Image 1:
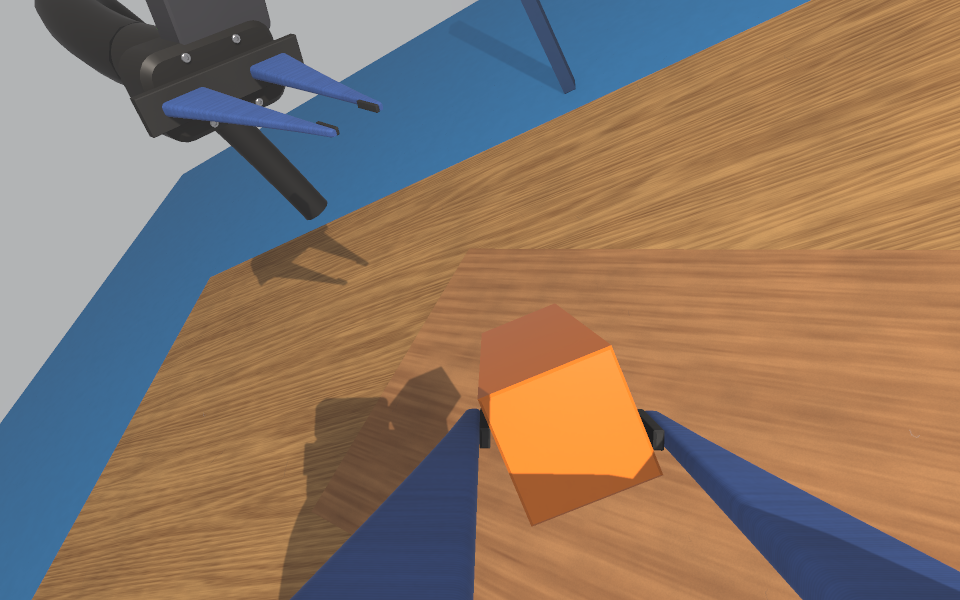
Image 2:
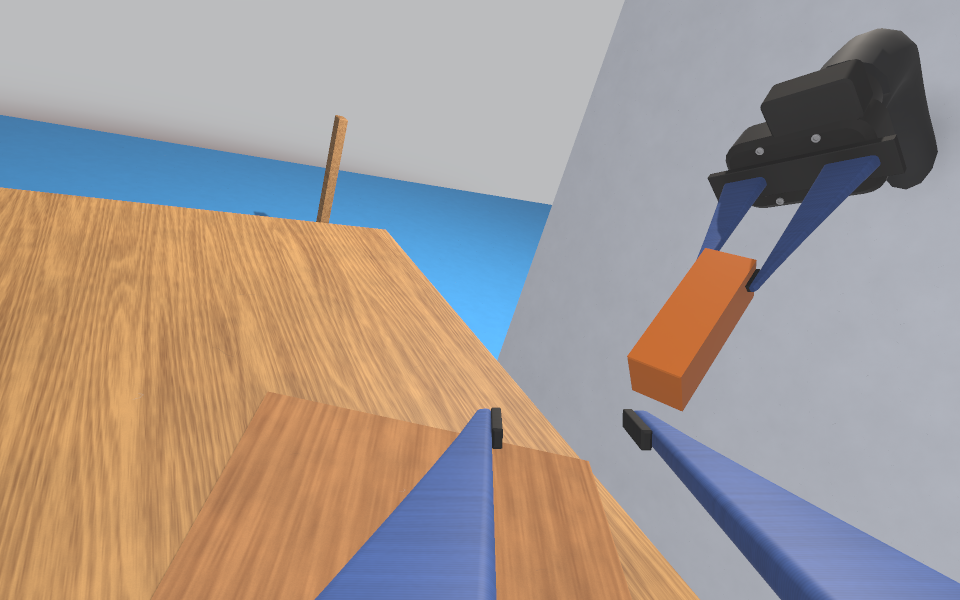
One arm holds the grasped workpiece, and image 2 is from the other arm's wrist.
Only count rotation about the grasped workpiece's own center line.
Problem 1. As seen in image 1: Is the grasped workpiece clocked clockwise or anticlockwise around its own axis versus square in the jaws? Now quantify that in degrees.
anticlockwise, 23°
